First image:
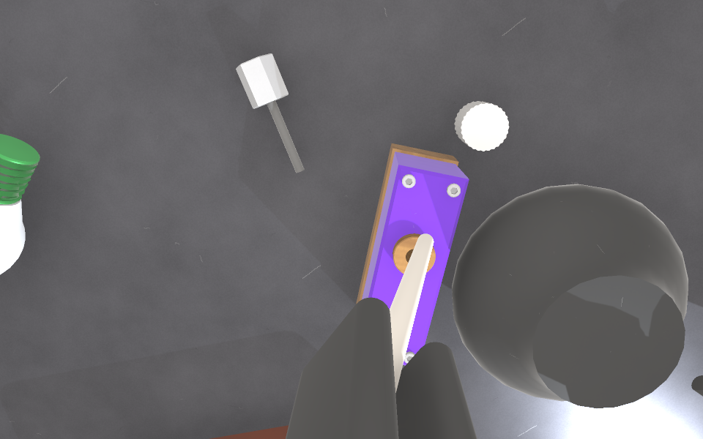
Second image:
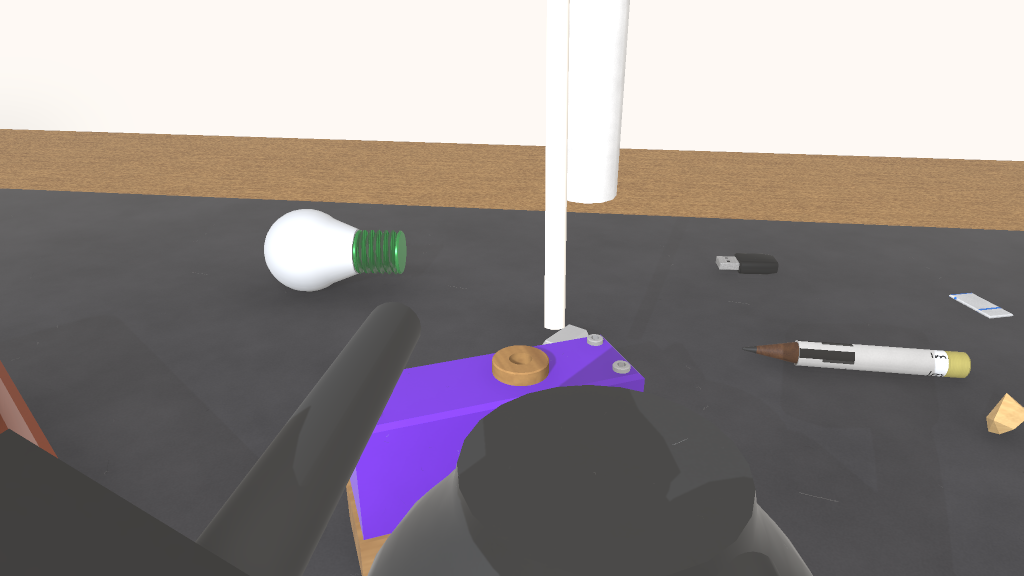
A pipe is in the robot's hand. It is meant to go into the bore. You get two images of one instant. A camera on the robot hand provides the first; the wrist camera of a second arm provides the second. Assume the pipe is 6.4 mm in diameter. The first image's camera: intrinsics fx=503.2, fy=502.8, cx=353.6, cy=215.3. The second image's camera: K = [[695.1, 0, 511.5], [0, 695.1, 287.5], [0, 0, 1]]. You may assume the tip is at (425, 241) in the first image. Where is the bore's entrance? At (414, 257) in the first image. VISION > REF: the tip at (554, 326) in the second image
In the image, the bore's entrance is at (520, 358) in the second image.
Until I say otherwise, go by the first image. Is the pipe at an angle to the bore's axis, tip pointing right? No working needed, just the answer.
Yes

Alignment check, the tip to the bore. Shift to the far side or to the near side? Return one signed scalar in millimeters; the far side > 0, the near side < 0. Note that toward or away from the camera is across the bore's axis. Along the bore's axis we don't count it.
9

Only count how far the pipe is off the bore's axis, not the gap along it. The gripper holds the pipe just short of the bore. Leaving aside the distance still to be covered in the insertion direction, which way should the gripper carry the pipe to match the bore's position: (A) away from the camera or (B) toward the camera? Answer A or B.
A

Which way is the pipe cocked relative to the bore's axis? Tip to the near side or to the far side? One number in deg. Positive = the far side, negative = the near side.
8

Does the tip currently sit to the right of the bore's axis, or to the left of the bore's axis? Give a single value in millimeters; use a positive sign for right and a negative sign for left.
6
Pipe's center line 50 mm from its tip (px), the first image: (413, 278)
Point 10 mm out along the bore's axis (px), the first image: (416, 265)
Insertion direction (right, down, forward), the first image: [0.04, -0.27, 0.96]
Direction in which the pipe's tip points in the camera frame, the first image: [0.21, -0.17, 0.96]
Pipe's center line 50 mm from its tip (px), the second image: (556, 163)
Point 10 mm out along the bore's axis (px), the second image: (520, 330)
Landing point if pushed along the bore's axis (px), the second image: (553, 354)
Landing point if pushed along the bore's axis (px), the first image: (423, 233)

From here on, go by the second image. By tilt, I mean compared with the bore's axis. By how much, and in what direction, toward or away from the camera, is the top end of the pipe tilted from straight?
11° away from the camera

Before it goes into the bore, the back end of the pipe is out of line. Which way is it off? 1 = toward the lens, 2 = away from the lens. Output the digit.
2
